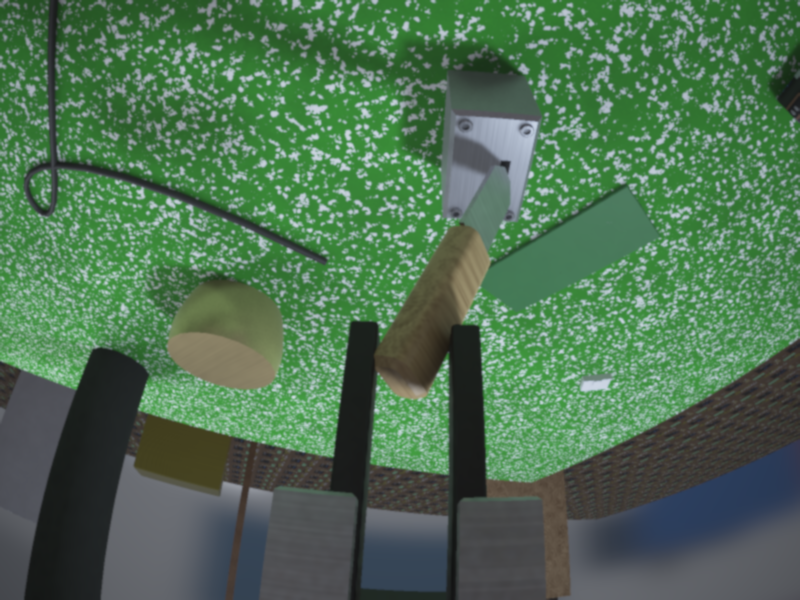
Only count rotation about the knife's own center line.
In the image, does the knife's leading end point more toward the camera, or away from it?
Away
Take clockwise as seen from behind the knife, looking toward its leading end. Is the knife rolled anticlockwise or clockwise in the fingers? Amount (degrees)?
Anticlockwise, 28°
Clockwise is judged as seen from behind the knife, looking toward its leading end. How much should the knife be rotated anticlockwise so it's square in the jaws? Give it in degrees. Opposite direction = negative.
-28
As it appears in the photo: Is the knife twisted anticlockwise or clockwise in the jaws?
Anticlockwise
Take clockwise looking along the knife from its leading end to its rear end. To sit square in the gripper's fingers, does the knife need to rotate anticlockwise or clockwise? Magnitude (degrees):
Anticlockwise, 28°
